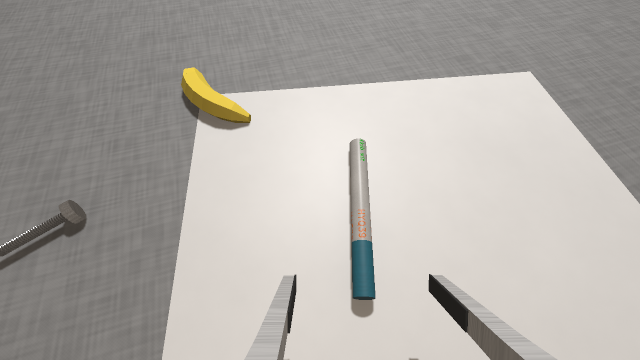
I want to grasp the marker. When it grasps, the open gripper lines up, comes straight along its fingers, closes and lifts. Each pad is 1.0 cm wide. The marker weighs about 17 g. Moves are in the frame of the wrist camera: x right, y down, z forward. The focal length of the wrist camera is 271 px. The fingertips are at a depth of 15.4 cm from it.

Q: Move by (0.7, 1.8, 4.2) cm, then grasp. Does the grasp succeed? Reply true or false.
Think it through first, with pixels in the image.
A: Open fingertips: (311, 286) and (414, 285)
Their height above the table: 0.9 cm
Way in: clear.
The fingers overlap it by 1.0 cm from their tips.
Width at the pads: 1.5 cm
Once gripped, the pads press on it about 5° from head-on.
Weight: about 17 g
Center of mass: (360, 209)
The pads can hold that.
Answer: true

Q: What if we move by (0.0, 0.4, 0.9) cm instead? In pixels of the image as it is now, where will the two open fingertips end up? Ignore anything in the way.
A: (298, 283) and (423, 283)
